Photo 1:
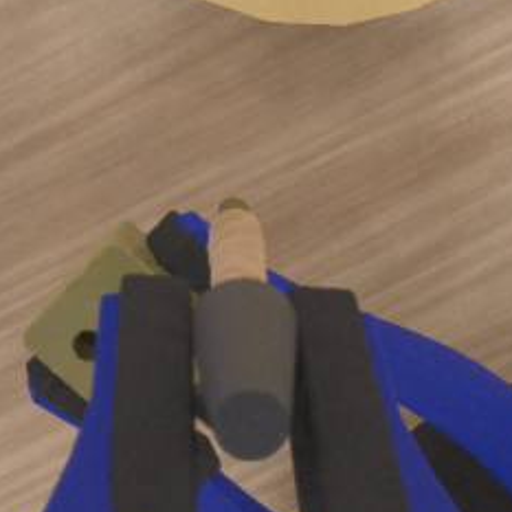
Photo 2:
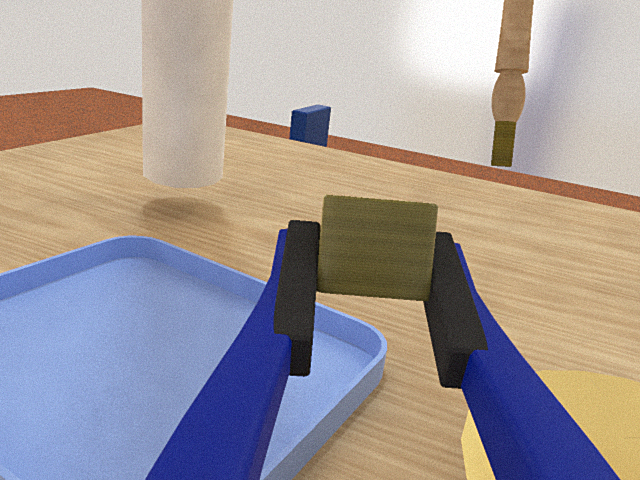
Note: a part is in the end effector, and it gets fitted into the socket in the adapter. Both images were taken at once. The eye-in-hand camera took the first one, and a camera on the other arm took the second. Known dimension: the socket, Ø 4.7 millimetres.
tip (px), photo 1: (233, 212)
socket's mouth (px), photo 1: (88, 346)
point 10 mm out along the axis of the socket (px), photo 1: (80, 367)
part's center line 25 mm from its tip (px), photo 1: (237, 260)
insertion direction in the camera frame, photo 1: [0.03, -0.26, 0.96]
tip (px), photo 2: (501, 166)
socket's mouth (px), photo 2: (354, 196)
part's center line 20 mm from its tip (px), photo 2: (511, 65)
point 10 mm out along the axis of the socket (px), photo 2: (359, 147)
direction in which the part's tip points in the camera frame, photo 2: [-0.07, 0.99, 0.11]
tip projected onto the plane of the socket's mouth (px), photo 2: (496, 208)
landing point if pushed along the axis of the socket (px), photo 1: (233, 201)
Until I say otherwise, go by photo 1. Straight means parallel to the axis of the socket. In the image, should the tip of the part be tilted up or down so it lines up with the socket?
down
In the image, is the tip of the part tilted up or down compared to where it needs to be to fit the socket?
up
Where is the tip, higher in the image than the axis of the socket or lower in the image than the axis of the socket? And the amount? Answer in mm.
20.9 mm higher
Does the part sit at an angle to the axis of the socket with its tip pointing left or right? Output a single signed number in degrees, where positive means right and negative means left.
-1
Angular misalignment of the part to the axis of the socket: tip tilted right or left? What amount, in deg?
1 degree left
